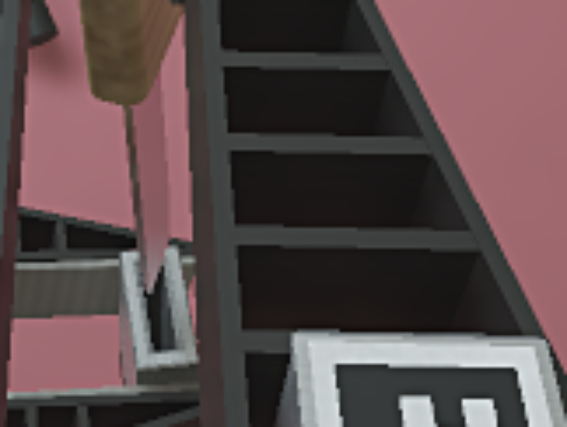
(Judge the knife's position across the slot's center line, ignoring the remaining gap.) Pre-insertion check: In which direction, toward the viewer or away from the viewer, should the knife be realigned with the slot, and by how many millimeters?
Toward the viewer, 1.6 mm

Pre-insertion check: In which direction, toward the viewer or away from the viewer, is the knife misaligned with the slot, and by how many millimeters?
Away from the viewer, 1.6 mm

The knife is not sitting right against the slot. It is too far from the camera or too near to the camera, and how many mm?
Too far from the camera, by 1.6 mm.

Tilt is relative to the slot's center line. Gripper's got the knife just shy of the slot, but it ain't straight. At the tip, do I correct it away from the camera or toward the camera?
Away

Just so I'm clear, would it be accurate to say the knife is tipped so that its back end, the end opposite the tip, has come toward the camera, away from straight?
No

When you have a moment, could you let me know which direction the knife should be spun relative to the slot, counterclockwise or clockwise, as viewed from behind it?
Counterclockwise

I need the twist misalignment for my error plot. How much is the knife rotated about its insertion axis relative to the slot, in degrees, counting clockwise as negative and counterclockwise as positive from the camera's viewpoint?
-27°

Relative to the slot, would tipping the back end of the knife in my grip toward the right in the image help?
Yes
